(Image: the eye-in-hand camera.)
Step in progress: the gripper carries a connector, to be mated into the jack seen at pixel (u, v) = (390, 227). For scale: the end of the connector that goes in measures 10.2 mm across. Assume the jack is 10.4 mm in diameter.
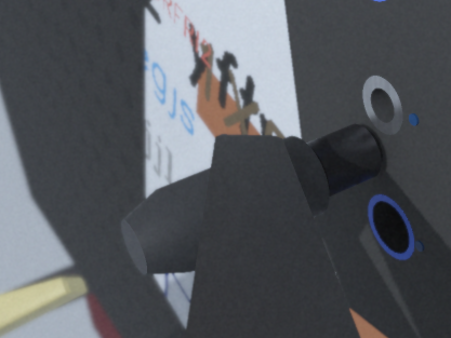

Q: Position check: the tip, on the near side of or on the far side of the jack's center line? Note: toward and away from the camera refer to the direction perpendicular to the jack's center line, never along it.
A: near side

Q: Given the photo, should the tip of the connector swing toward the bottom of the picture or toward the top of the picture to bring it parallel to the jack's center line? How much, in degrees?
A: 0.0 degrees

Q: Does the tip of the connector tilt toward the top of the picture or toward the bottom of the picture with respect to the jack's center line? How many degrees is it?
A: 0.0 degrees

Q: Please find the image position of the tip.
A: (369, 148)

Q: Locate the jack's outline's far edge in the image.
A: (376, 231)

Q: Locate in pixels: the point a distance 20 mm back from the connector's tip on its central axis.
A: (274, 188)

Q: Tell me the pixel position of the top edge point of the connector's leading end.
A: (361, 130)

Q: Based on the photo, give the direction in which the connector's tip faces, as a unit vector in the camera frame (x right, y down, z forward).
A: [0.88, -0.36, 0.32]

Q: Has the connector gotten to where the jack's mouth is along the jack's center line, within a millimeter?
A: yes

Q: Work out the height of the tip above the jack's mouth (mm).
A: 0.2

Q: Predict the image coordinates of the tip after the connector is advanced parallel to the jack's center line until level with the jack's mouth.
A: (370, 147)

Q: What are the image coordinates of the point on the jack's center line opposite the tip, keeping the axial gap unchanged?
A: (389, 227)
